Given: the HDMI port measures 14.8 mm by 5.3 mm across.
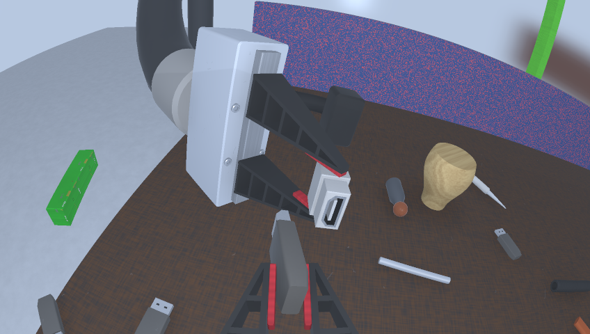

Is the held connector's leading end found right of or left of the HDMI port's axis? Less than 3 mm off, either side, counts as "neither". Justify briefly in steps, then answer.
Tip at [279, 223], HDMI port at [332, 211]
Gap along the axis ≈ 4.4 mm
Pushed straight in, it lands at [279, 217]
Its miss has a component of 53.9 px left
Scale that way ≈ 2.36 px/mm
Offset = 53.9 / 2.36 = 22.8 mm
So: Left

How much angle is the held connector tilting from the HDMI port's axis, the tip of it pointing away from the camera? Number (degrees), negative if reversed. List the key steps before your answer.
Tip at [279, 223]
30 mm back along its center line: [288, 274]
If it were straight, that would be at [278, 282]
The difference has a component of 6.3 px toward the camera
At about 1.83 px/mm, that's 6.3 / 1.83 = 3.4 mm
Its rear end leans asin(3.4 / 30) = 7° that way, so its tip points away from the camera
So: 7

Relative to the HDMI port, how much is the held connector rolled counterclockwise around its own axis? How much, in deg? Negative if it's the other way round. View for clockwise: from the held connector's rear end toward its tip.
-3

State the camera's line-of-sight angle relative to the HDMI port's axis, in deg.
40 degrees
